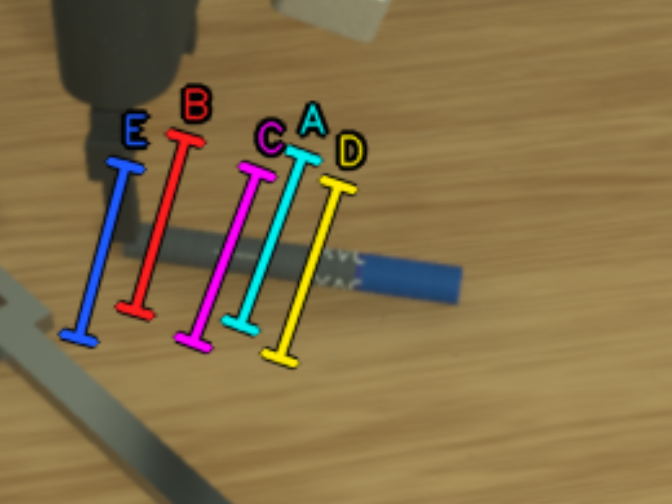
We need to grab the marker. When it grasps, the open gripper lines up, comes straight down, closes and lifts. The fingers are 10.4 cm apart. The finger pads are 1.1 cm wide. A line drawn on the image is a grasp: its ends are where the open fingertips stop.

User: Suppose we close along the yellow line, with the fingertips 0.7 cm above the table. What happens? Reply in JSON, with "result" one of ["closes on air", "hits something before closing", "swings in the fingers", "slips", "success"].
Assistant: {"result": "success"}
